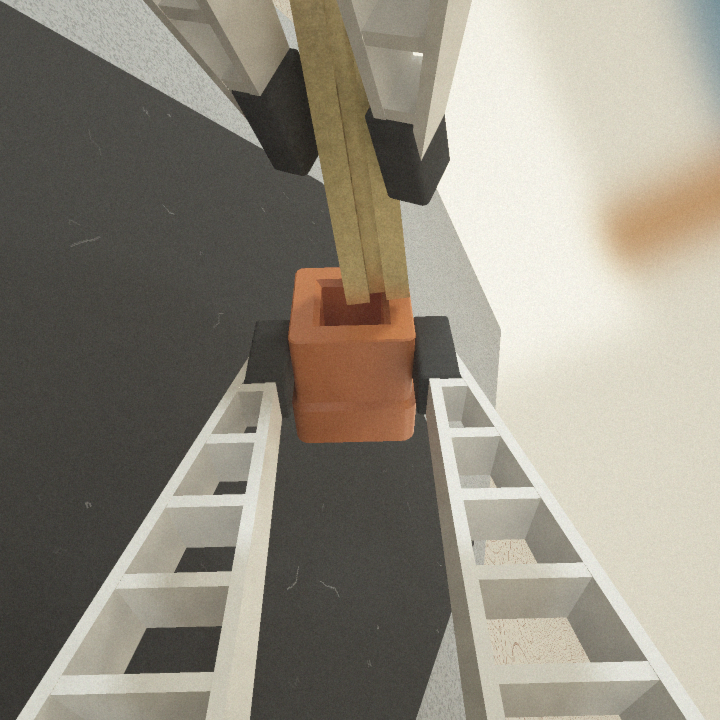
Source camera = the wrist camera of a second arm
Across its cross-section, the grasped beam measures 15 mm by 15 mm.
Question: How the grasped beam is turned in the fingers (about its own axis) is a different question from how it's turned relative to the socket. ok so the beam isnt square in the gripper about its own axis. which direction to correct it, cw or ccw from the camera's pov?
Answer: cw
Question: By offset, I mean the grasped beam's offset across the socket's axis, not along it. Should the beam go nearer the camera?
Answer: Yes
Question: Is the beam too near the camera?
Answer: No
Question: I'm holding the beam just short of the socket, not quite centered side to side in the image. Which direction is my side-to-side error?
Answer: Rightward.
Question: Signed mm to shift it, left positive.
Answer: 6.6 mm
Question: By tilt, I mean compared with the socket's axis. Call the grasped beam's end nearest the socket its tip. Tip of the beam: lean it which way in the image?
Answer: Left
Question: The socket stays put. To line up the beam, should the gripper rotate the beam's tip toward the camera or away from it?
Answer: Rotate the tip 9° away from the camera.
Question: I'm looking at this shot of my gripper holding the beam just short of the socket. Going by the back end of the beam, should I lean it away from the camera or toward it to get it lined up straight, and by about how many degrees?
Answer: Toward the camera, 9°
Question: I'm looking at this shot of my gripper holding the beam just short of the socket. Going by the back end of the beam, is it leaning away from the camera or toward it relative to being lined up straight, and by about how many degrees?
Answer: Away from the camera, 9°
